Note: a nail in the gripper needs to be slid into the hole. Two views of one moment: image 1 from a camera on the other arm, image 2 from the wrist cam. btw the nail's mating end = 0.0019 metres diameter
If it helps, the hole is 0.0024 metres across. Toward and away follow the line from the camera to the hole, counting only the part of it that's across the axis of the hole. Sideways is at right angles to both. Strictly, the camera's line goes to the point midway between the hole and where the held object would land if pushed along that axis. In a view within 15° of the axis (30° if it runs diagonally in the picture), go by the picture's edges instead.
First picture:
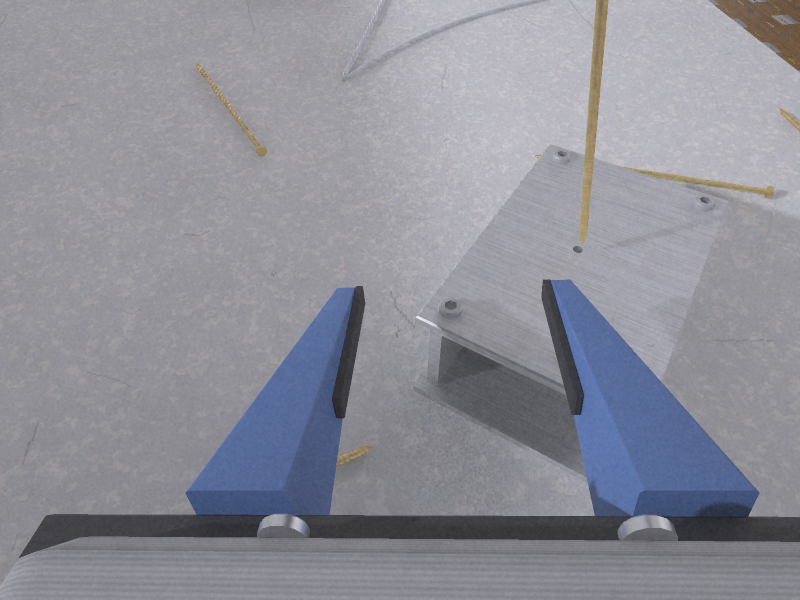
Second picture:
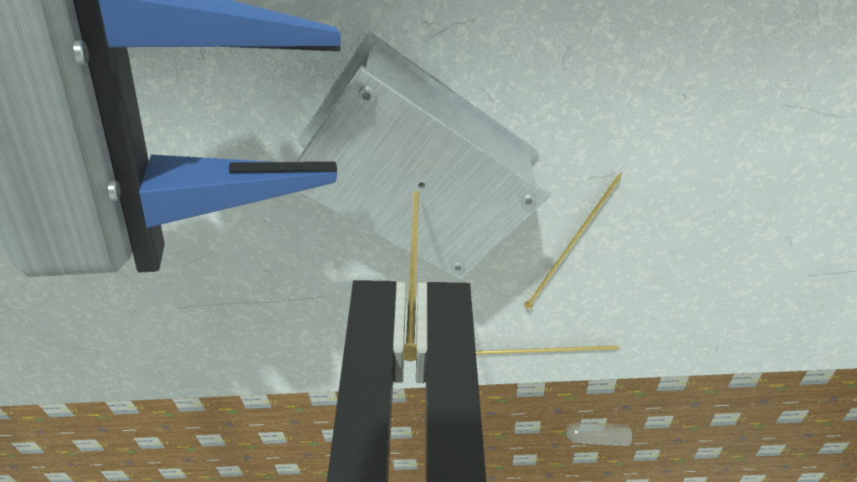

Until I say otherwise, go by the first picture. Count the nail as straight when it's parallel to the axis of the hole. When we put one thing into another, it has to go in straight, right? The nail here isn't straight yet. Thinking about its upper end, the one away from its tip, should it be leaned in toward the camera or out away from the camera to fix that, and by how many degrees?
Out away from the camera, 5 degrees.

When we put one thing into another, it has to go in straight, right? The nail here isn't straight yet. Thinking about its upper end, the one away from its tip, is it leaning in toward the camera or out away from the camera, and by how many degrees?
In toward the camera, 5 degrees.

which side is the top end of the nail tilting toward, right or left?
left

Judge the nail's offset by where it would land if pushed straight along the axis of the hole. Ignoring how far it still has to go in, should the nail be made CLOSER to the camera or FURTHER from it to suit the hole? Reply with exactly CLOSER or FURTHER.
FURTHER

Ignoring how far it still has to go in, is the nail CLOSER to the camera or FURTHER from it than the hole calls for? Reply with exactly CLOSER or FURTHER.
CLOSER

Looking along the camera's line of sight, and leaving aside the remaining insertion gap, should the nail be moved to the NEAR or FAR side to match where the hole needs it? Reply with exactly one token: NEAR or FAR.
FAR
